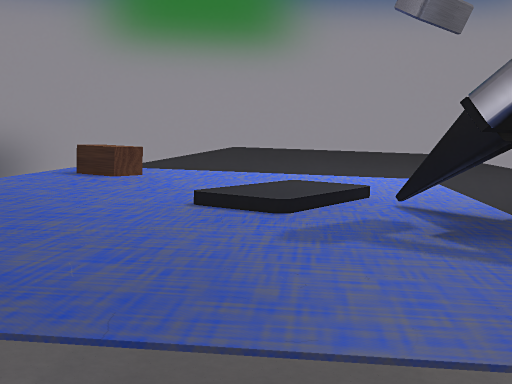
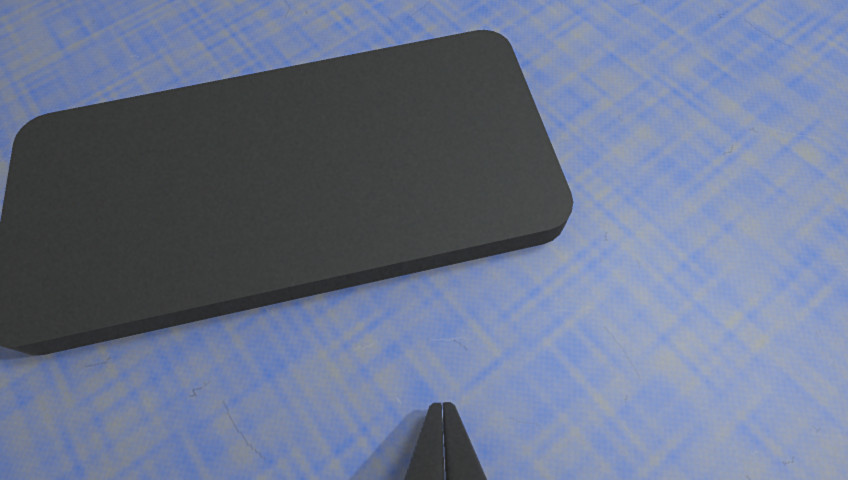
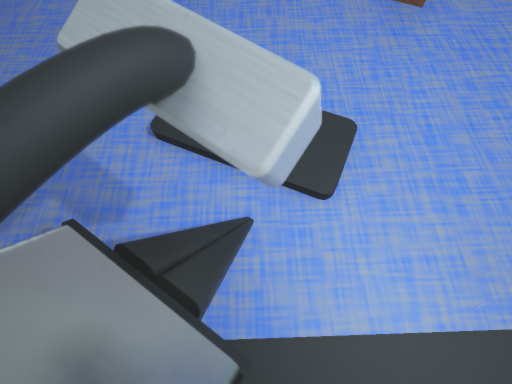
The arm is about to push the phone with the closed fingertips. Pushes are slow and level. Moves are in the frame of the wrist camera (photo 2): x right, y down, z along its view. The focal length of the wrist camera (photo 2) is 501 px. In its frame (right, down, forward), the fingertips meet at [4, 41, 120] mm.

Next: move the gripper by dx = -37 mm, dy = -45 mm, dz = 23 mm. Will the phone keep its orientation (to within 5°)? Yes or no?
Yes
